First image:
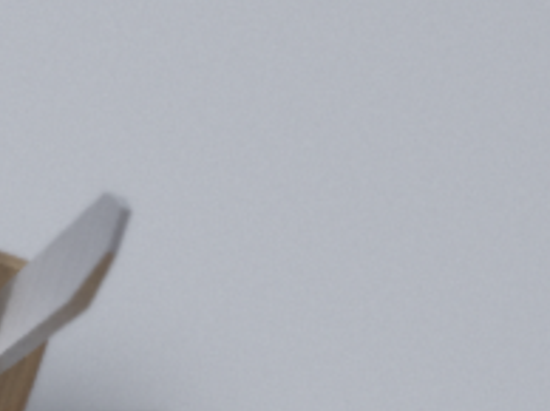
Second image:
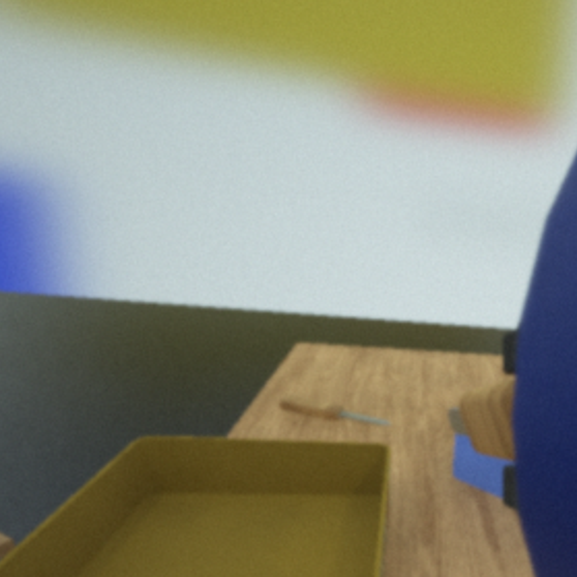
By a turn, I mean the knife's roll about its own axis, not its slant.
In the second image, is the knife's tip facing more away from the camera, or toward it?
Away
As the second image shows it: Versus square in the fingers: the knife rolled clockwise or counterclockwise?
Counterclockwise
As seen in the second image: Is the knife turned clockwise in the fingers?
No
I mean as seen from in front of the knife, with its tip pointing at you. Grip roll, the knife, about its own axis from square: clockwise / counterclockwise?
Clockwise
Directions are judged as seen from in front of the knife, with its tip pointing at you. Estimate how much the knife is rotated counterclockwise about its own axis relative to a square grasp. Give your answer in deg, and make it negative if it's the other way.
-20
